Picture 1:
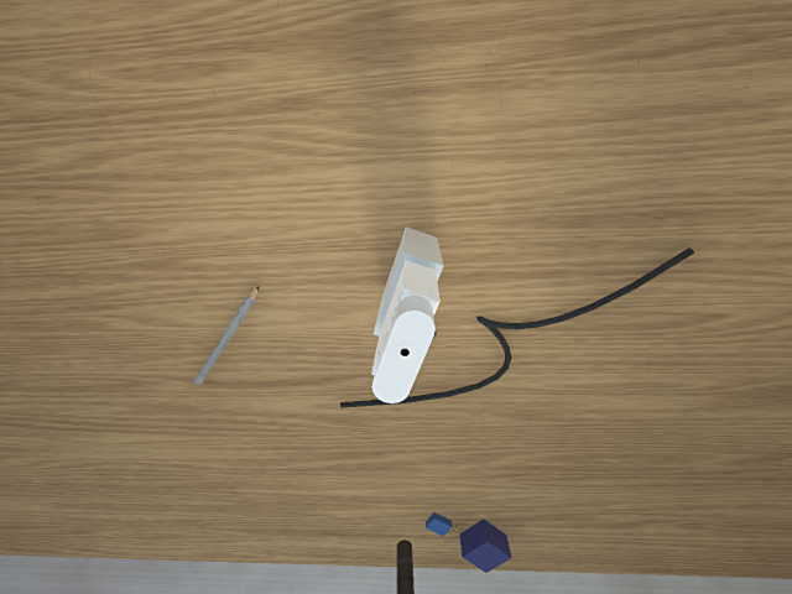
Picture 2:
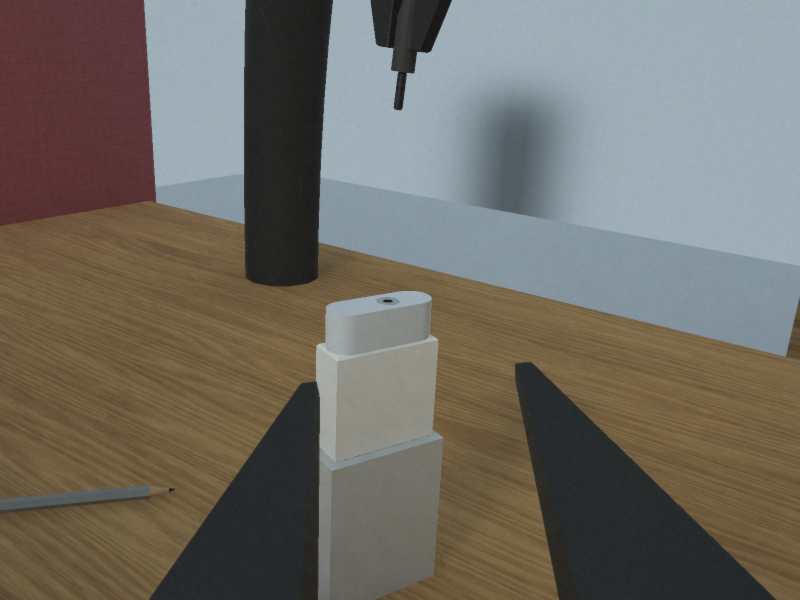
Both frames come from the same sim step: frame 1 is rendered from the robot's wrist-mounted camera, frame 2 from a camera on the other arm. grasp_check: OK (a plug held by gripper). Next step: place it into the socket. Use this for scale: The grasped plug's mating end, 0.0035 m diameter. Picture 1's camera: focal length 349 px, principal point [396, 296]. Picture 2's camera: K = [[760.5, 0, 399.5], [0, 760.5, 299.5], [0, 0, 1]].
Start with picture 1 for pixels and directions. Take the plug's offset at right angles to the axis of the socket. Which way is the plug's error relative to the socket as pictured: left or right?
Right
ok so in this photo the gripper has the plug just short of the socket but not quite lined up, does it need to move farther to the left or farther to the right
farther to the left
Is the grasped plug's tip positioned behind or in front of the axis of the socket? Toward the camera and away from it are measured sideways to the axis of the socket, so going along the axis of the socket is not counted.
behind
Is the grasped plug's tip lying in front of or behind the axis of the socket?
behind
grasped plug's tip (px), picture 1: [404, 543]
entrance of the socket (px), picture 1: [404, 352]
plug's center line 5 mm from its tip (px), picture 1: [404, 566]
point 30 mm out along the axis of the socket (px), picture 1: [401, 396]
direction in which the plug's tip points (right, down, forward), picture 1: [0.00, -0.32, 0.95]
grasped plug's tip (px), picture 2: [397, 109]
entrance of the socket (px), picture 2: [387, 301]
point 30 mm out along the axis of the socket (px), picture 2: [390, 231]
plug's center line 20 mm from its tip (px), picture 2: [404, 55]
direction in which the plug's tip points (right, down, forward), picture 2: [-0.13, 0.94, 0.31]
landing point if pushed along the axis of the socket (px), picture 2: [389, 303]
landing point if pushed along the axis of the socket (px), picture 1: [410, 356]
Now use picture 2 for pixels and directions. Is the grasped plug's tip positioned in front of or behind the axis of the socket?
in front
